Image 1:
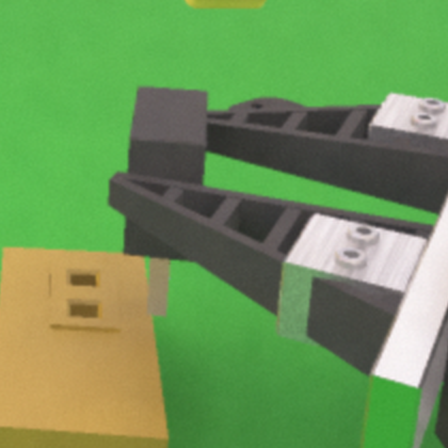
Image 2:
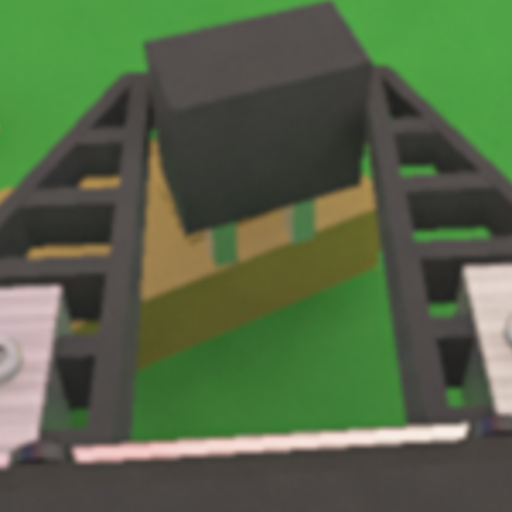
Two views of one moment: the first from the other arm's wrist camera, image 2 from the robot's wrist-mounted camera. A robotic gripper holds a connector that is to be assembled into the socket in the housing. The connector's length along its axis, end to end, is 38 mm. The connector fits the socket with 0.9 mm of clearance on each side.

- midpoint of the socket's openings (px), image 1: (83, 292)
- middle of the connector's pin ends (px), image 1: (158, 293)
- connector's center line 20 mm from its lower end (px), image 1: (164, 201)
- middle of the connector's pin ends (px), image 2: (261, 243)
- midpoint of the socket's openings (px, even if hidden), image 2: (245, 184)
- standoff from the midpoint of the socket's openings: 2.9 mm
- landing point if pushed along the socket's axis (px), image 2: (261, 255)
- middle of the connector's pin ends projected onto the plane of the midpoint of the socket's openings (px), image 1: (157, 307)
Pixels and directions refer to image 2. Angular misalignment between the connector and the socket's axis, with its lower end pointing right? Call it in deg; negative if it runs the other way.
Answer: 1
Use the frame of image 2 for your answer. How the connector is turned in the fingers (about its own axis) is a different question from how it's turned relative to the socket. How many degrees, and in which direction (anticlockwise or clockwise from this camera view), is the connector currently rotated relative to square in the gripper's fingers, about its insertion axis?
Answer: 18°, anticlockwise
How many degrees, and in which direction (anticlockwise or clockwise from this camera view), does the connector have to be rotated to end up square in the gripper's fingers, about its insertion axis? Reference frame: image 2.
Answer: 18°, clockwise
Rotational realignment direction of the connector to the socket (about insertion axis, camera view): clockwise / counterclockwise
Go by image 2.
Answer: counterclockwise
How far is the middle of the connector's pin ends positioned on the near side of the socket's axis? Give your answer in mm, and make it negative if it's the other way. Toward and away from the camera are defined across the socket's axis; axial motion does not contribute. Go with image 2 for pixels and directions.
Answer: 14.3
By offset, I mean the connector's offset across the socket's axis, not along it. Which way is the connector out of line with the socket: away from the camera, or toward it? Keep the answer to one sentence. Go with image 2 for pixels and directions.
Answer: It is out of line toward the camera.
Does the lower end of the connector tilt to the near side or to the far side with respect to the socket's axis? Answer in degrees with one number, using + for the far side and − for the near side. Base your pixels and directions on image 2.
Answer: 1
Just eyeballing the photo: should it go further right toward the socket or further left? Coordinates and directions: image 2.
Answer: It should go further left.
